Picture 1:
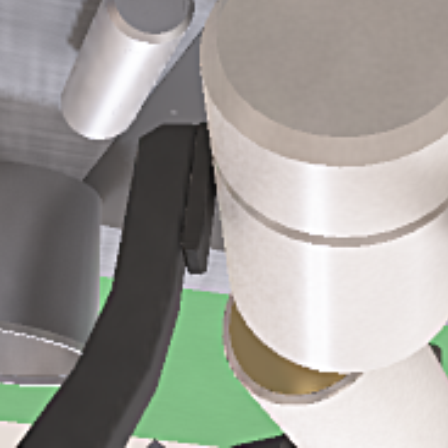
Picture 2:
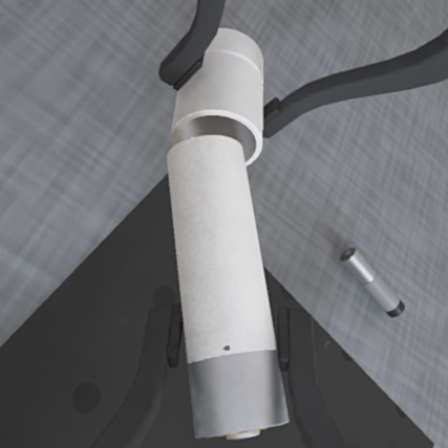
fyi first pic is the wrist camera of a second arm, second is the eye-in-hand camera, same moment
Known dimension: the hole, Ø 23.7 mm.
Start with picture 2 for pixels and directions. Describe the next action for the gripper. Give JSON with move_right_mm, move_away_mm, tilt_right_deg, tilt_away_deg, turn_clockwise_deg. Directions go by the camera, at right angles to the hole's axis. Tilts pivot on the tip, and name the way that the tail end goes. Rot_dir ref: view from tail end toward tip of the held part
{"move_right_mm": 2.9, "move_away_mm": 4.4, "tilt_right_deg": -12, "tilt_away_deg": -12, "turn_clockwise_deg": 0}
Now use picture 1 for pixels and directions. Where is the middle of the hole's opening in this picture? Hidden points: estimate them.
[346, 257]
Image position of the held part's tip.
[305, 310]
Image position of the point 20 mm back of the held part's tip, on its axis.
[353, 378]
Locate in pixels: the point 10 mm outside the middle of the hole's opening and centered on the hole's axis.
[347, 302]
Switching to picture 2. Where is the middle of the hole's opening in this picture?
[216, 144]
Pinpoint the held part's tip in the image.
[204, 153]
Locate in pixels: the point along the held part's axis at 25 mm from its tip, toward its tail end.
[216, 239]
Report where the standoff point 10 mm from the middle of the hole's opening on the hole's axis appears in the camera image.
[214, 170]
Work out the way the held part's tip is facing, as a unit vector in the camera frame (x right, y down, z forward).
[-0.15, -0.91, 0.39]
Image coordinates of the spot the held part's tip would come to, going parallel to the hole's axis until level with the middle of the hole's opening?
[207, 132]
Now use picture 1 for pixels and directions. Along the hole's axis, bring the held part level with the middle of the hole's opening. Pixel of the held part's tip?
[303, 274]
